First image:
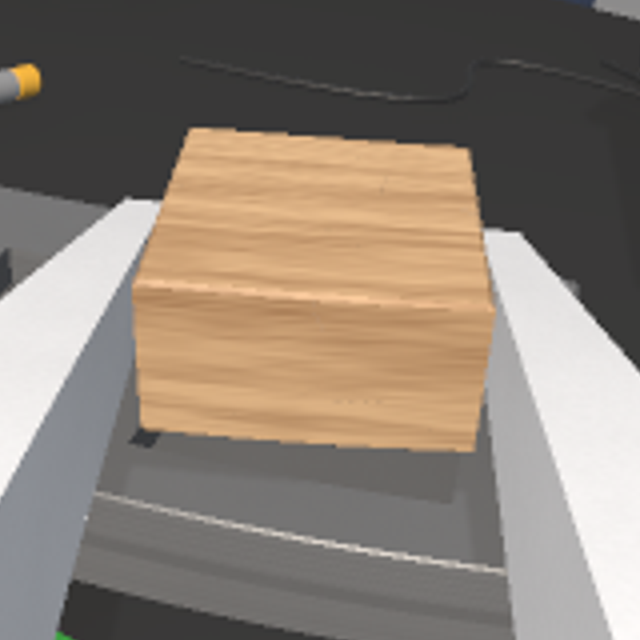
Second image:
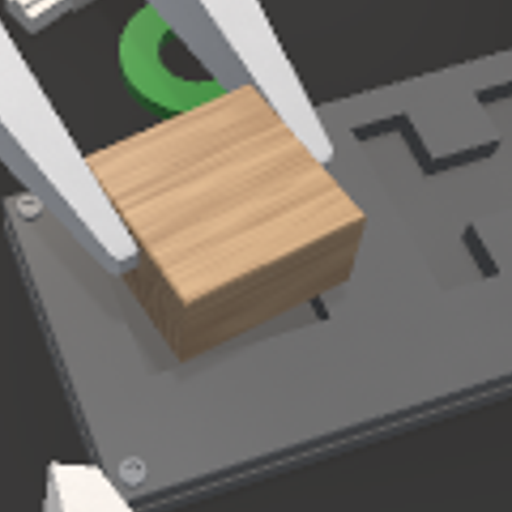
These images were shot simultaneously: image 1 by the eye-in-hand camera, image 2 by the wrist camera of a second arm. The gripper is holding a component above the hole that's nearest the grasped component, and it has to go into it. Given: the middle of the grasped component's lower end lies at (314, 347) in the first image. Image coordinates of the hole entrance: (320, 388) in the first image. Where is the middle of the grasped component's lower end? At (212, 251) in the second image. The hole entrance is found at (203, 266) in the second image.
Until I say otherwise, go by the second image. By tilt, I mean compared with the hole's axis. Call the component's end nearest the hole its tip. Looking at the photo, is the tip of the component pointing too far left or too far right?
It's pointing too far right.
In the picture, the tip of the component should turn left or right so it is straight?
left
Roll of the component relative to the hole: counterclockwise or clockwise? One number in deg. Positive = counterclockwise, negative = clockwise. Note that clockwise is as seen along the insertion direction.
+10
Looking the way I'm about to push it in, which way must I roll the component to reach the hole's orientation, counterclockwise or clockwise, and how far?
Clockwise, 10°.
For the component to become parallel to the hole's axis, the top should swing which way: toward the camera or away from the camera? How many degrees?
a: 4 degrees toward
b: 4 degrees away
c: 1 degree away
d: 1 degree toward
a
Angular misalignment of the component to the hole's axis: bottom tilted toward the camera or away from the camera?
toward
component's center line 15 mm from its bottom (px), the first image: (319, 263)
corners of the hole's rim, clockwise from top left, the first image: (221, 295), (478, 337), (452, 504), (128, 443)
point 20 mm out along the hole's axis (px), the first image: (328, 273)
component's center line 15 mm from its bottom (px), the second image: (217, 213)
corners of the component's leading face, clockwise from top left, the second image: (86, 224), (240, 153), (344, 280), (182, 361)
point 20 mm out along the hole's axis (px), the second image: (212, 222)
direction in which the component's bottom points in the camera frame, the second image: [0.05, 0.54, 0.84]
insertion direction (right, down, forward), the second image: [0.03, 0.47, 0.88]
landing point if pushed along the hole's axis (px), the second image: (209, 266)
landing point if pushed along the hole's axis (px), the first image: (312, 384)
